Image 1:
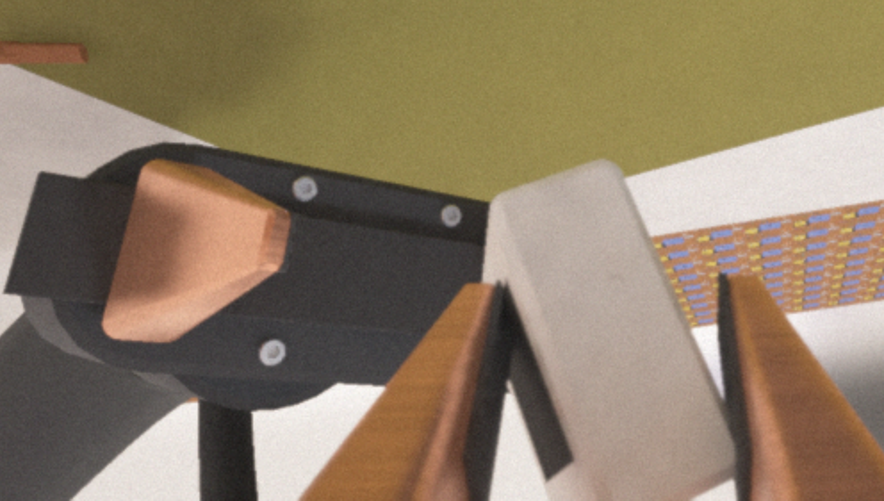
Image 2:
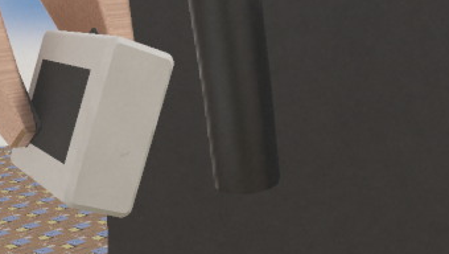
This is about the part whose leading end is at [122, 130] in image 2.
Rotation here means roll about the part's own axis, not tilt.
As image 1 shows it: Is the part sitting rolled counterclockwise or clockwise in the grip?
counterclockwise
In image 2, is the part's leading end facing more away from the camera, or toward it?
toward
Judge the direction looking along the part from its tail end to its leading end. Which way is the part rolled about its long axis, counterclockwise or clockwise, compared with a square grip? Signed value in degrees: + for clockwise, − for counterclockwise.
-23
